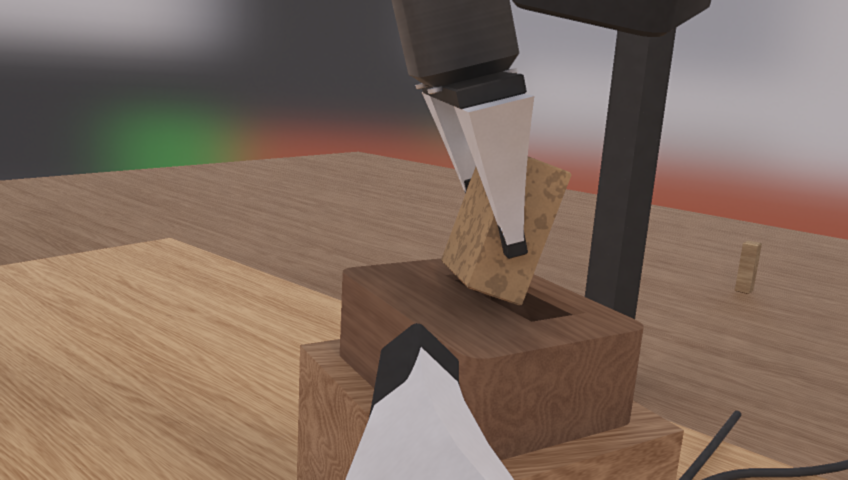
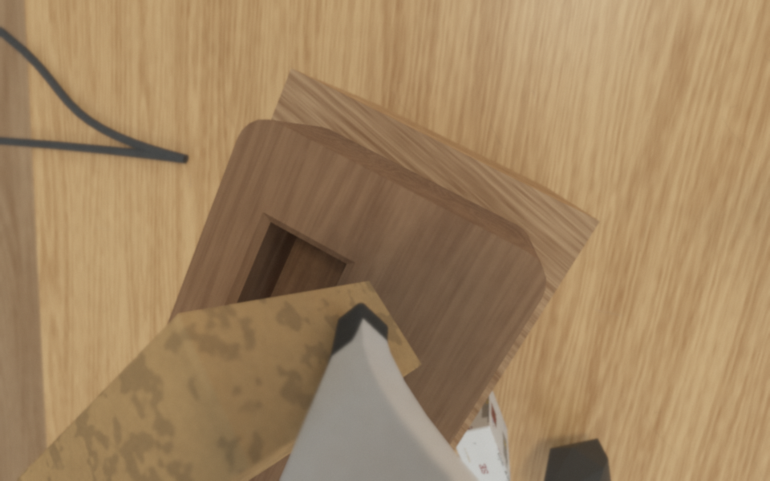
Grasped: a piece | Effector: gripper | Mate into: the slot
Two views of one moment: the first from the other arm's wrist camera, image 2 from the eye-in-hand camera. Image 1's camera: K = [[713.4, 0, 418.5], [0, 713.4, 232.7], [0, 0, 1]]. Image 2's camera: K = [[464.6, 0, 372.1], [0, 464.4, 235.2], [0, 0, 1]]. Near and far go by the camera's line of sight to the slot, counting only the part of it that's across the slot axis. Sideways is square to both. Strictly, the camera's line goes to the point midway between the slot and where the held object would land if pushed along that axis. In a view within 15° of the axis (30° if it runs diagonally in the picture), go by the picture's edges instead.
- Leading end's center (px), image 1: (477,281)
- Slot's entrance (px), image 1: (511,292)
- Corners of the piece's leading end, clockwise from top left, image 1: (442,261), (484,276), (518,305), (468,288)
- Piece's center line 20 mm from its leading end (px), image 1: (495,232)
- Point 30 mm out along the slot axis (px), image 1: (518,218)
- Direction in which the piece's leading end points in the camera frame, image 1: [-0.34, 0.94, 0.08]
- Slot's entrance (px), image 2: (263,335)
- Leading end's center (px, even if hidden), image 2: (315,380)
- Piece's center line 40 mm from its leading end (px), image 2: (160,450)
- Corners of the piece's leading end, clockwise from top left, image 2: (234,395), (370,285), (418,362), (268,464)
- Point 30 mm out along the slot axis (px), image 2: (190,396)
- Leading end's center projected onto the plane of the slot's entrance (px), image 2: (325,368)
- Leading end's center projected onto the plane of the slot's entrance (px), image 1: (475,298)

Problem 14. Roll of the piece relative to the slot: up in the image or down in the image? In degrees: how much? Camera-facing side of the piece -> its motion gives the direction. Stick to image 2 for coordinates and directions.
Down, 23 degrees

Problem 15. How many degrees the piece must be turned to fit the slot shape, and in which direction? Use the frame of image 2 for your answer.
23° counterclockwise

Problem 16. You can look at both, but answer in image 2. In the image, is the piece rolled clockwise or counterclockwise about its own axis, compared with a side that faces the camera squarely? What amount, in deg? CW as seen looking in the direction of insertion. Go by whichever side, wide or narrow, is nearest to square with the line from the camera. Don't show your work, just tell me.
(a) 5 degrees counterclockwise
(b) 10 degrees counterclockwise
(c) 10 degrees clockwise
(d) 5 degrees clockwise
b

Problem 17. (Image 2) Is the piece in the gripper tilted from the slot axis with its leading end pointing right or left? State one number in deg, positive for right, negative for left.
18

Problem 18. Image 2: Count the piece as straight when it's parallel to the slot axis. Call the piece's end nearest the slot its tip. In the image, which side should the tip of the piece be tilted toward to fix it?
Left

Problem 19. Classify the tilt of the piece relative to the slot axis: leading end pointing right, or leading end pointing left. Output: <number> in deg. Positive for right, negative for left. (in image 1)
-15

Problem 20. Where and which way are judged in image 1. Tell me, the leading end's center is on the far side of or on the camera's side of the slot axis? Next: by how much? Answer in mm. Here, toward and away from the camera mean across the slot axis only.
Camera's side, 11.4 mm

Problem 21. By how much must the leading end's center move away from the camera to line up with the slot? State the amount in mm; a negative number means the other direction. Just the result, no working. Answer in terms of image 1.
11.4
